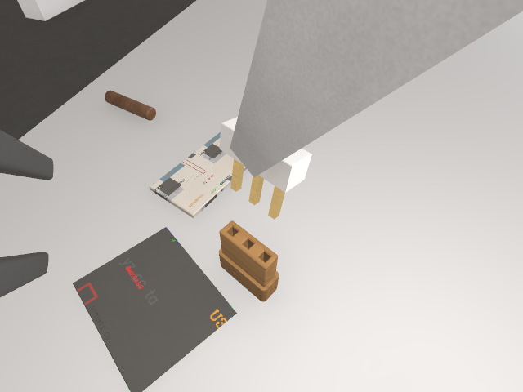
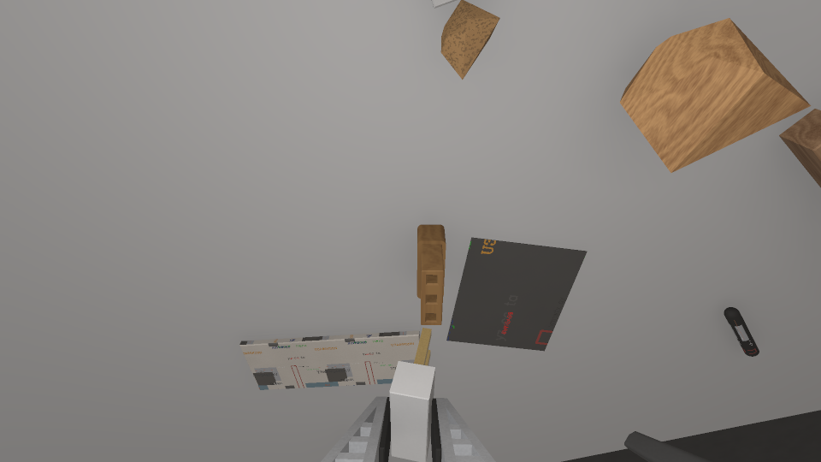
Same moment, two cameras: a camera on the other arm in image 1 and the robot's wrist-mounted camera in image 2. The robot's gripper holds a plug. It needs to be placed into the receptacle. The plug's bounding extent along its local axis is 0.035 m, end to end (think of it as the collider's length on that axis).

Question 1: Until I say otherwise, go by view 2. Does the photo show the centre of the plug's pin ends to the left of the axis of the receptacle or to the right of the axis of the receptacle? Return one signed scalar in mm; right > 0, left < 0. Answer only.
-3.1
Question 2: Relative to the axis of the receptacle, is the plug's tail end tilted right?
no
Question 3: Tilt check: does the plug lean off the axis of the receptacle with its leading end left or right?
right
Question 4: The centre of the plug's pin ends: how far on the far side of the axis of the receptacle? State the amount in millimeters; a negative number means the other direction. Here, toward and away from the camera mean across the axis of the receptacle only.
-1.4
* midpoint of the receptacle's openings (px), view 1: (247, 243)
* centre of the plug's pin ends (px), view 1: (254, 201)
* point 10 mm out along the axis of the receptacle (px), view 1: (247, 232)
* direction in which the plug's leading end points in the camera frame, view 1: [-0.14, 0.74, 0.66]
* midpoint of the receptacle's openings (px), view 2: (431, 299)
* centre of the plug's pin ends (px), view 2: (426, 352)
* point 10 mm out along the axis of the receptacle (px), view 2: (432, 313)
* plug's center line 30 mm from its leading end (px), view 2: (411, 417)
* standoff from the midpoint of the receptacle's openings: 34.3 mm
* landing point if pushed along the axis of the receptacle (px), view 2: (425, 297)
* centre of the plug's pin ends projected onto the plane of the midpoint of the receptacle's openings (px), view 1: (253, 240)
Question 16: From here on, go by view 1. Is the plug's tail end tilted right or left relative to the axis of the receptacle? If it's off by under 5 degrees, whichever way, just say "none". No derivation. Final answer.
right
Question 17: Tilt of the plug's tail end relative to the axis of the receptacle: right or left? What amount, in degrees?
right, 7 degrees
